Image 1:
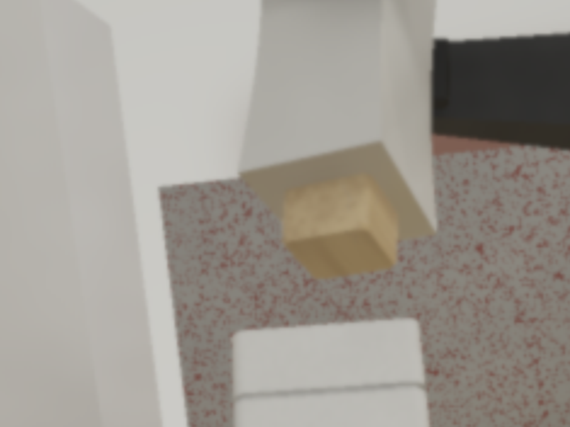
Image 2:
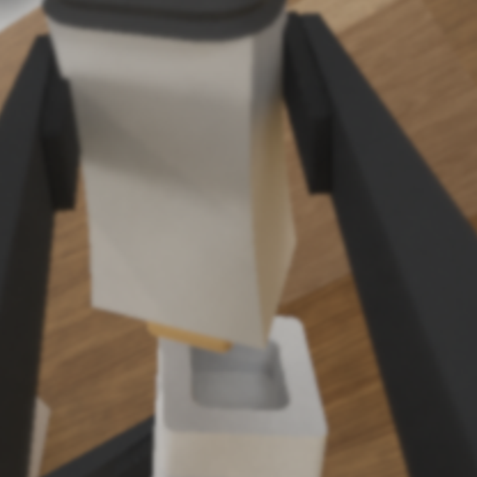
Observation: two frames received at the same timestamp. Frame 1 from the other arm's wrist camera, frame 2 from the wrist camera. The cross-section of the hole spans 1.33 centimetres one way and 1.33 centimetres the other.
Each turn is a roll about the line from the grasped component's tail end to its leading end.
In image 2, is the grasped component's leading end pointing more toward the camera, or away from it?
Away
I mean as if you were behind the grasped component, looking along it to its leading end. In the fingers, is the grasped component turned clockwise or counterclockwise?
Clockwise
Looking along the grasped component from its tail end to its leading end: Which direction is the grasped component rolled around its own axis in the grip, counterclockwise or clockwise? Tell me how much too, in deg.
20.8° clockwise
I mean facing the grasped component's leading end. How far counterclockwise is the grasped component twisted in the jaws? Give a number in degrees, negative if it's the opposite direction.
20.8
